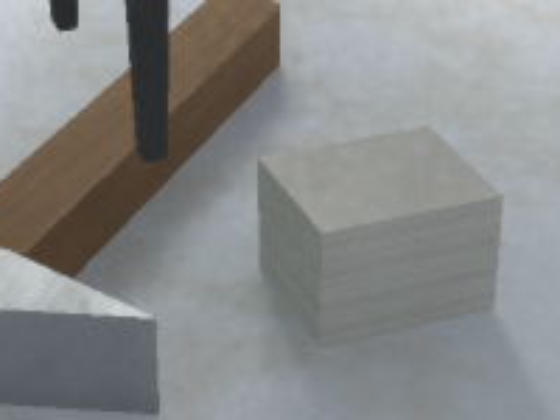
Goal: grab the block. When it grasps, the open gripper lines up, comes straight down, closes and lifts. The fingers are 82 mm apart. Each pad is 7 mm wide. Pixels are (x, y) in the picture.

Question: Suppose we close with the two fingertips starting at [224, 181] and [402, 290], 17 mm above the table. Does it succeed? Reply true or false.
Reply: true
